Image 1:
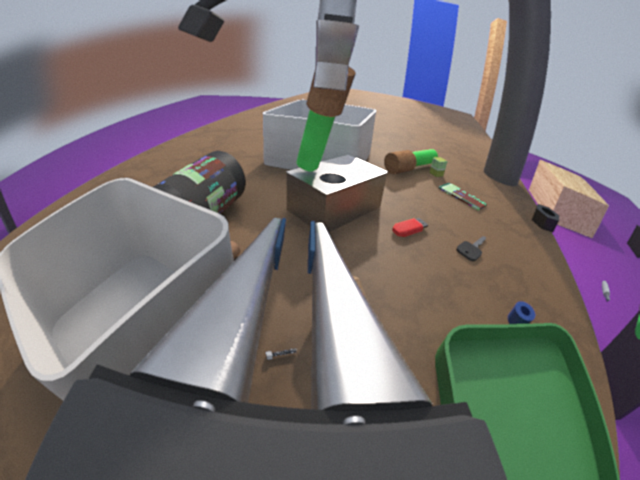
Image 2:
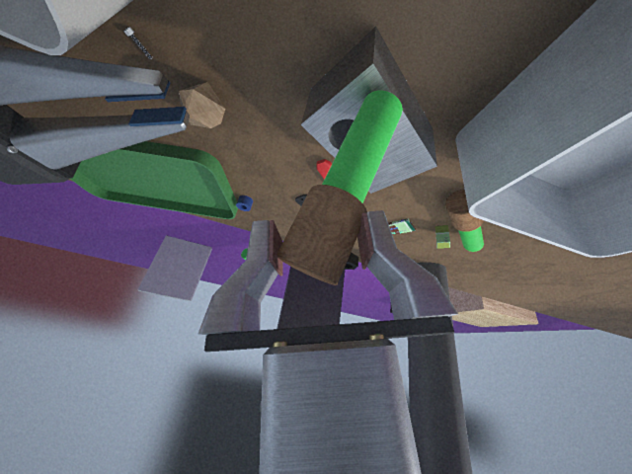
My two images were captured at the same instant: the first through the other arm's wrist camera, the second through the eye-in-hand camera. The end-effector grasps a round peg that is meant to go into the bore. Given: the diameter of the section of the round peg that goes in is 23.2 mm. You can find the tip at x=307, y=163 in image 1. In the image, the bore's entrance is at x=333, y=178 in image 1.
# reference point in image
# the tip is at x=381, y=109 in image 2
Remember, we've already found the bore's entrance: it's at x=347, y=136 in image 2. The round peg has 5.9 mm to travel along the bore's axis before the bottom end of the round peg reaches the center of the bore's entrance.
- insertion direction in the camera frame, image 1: [-0.06, 0.80, 0.59]
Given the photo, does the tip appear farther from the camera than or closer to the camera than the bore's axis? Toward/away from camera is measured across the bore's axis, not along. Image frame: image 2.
closer
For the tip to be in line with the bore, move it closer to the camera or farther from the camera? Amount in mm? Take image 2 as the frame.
23 mm farther
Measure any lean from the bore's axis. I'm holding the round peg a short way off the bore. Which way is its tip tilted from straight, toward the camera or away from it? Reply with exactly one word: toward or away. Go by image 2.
toward
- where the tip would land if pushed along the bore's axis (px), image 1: x=307, y=169
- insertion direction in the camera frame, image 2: [0.15, -0.88, 0.45]
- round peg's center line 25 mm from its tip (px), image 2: x=366, y=142
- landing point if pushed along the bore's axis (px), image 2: x=382, y=103
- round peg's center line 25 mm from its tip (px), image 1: x=313, y=143
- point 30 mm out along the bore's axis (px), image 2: x=342, y=168
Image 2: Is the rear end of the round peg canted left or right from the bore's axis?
left
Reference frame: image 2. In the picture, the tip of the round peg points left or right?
right
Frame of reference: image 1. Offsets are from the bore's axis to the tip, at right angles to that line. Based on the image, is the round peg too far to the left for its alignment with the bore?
Yes
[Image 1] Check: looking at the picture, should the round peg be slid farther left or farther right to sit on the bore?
Farther right
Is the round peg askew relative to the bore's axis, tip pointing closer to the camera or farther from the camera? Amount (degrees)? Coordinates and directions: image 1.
17 degrees farther
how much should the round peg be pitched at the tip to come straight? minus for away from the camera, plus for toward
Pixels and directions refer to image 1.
+17°
